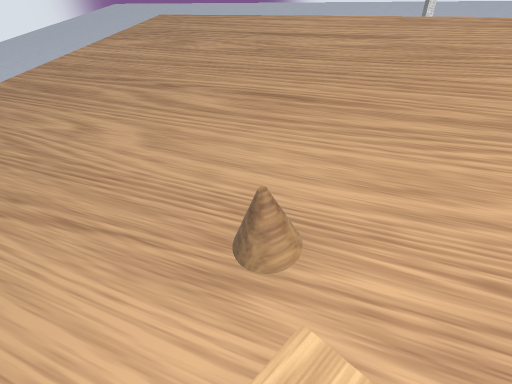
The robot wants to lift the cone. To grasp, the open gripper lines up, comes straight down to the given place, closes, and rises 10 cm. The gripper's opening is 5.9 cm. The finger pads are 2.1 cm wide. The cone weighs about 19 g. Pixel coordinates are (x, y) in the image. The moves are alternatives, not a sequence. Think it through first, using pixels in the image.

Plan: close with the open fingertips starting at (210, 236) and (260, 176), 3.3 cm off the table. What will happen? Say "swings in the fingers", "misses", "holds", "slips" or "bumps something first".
Way in: clear.
The fingers overlap it by 0.6 cm from their tips.
They meet a corner or a slope.
That's too steep for friction to hold.
Answer: slips

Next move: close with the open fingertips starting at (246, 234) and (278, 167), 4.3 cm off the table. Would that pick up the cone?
Way in: clear.
The fingers overlap it by 0.5 cm from their tips.
Width at the pads: 0.9 cm
Once gripped, the pads press on it about 25° from head-on.
Weight: about 19 g
Center of mass: (266, 230), 0.0 cm horizontally from the middle of where it's gripped
The pads can hold that.
Answer: Yes.

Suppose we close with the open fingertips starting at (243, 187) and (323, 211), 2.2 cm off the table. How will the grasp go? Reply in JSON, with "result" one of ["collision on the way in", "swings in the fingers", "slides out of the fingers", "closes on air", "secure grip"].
Way in: clear.
The fingers overlap it by 0.5 cm from their tips.
They meet a corner or a slope.
That's too steep for friction to hold.
Answer: {"result": "slides out of the fingers"}

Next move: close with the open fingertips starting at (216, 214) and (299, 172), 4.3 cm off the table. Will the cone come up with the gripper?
Way in: clear.
The fingers overlap it by 0.6 cm from their tips.
Width at the pads: 0.9 cm
Once gripped, the pads press on it about 25° from head-on.
Weight: about 19 g
Center of mass: (266, 230), 0.0 cm horizontally from the middle of where it's gripped
The pads can hold that.
Answer: Yes.

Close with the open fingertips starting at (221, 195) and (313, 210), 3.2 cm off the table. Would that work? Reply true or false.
Way in: clear.
The fingers overlap it by 1.7 cm from their tips.
Width at the pads: 1.9 cm
Once gripped, the pads press on it about 25° from head-on.
Weight: about 19 g
Center of mass: (266, 230), 0.2 cm horizontally from the middle of where it's gripped
The pads can hold that.
Answer: true

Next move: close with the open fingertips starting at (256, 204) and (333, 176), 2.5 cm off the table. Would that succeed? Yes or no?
Way in: a finger hits the cone at (259, 187).
Answer: No

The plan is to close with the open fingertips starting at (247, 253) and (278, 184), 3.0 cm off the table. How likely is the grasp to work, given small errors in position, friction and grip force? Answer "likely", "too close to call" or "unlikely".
Way in: clear.
The fingers overlap it by 1.8 cm from their tips.
Width at the pads: 2.0 cm
Once gripped, the pads press on it about 25° from head-on.
Weight: about 19 g
Center of mass: (266, 230), 0.0 cm horizontally from the middle of where it's gripped
The pads can hold that.
Answer: likely

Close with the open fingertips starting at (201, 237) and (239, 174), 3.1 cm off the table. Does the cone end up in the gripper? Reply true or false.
Way in: clear.
Between the pads: nothing. They close 0.7 cm to the side of it.
Answer: false
